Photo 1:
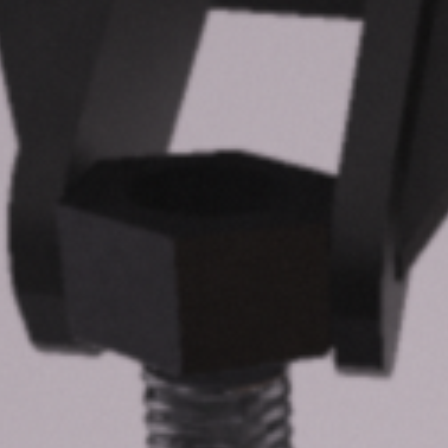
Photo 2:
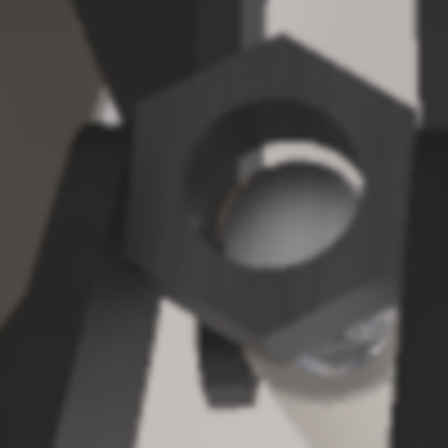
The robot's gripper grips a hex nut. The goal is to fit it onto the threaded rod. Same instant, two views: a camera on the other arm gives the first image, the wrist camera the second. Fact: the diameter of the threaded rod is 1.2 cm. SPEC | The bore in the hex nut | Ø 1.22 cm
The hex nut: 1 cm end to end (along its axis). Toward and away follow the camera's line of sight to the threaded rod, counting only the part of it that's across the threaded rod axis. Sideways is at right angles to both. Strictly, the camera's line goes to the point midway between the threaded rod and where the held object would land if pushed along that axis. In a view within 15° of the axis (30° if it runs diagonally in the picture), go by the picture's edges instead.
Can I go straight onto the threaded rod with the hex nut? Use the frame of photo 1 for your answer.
Yes. It's lined up and straight, so guide it straight on.
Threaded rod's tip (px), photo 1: x=215, y=356
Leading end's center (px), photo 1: x=215, y=322
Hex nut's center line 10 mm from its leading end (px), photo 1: x=208, y=192
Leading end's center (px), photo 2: x=289, y=220
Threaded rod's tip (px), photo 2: x=295, y=230
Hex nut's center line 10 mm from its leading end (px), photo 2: x=273, y=182
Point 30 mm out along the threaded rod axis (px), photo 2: x=238, y=101
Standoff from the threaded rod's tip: 2.8 mm
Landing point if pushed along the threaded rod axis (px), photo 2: x=294, y=230
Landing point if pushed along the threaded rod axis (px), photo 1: x=216, y=356
